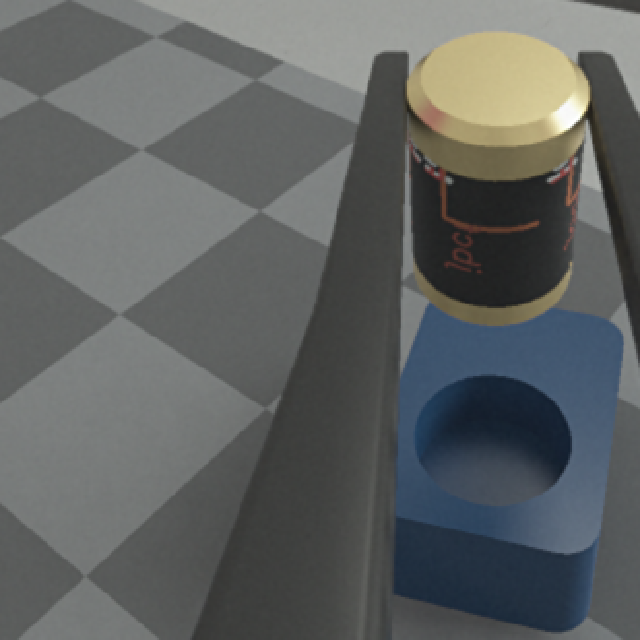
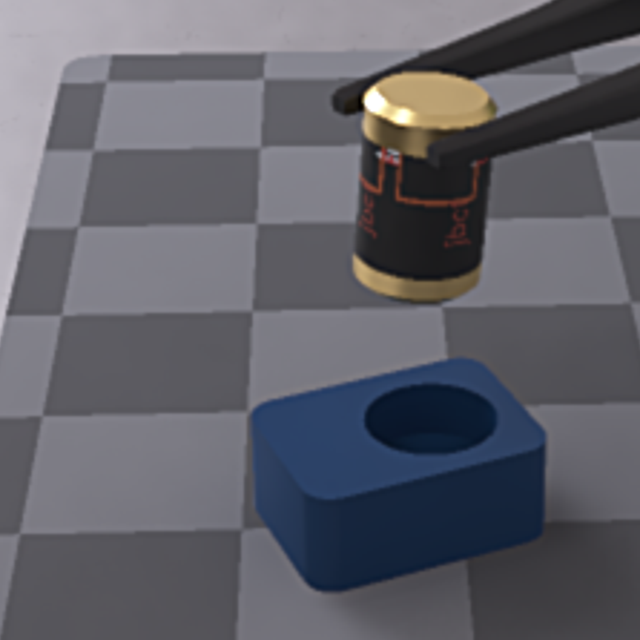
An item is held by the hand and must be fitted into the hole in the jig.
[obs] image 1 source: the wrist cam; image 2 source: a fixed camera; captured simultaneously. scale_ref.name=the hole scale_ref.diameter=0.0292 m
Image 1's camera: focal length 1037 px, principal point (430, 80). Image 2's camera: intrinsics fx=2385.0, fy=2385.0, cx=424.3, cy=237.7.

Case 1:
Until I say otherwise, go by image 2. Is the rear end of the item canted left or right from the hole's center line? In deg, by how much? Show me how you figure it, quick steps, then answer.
Bottom at (416, 279)
30 mm back along its center line: (427, 146)
If it were straight, that would be at (415, 148)
The difference has a component of 12.0 px right
At about 4.96 px/mm, that's 12.0 / 4.96 = 2.4 mm
Its rear end leans asin(2.4 / 30) = 5° that way, so its bottom points left
Final answer: right, 5°
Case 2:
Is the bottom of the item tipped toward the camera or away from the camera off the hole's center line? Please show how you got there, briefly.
Bottom at (416, 279)
30 mm back along its center line: (427, 146)
If it were straight, that would be at (415, 148)
The difference has a component of 2.9 px away from the camera
At about 2.15 px/mm, that's 2.9 / 2.15 = 1.3 mm
Its rear end leans asin(1.3 / 30) = 2° that way, so its bottom points toward the camera
Final answer: toward
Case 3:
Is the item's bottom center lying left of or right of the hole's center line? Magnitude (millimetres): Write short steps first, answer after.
Bottom at (416, 279), hole at (431, 418)
Gap along the axis ≈ 36.3 mm
Pushed straight in, it lands at (416, 428)
Its miss has a component of 14.5 px left
Scale that way ≈ 4.65 px/mm
Offset = 14.5 / 4.65 = 3.1 mm
Final answer: left, 3.1 mm
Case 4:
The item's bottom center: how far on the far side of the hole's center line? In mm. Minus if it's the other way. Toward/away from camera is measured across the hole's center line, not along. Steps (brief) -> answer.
Image 2: bottom at (416, 279), hole at (431, 418)
Image 1: bottom at (491, 271), hole at (492, 436)
Let g be the gap along the axis, d the offset away from image 2's camera, and s the offset to the right in image 2
s ≈ -3.1 mm
In image 2 it looks 28.7 mm out along the axis: 0.85 g + 0.53 d = 28.7
In image 1 it looks -1.6 mm across the axis (right is positive): 0.84 d - 0.54 s = -1.6
Solving: g = 36.2 mm, d = -3.9 mm
Final answer: -3.9
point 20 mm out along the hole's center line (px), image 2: (431, 338)
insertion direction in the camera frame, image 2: [0.00, 0.88, 0.47]
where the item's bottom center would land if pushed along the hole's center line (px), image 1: (485, 415)
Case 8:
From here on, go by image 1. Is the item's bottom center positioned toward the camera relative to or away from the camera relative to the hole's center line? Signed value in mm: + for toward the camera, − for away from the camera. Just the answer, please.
-4.7
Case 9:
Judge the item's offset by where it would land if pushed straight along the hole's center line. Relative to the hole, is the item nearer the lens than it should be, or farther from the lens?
Farther
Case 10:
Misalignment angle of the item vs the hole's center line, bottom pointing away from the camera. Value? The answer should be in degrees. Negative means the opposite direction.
+5
